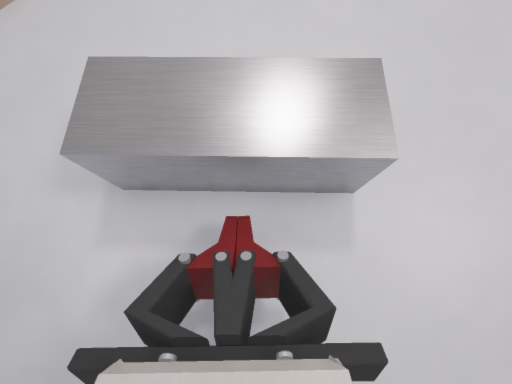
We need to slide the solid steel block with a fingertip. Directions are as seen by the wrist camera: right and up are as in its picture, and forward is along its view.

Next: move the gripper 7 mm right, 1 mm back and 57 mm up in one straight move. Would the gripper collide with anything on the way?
Yes
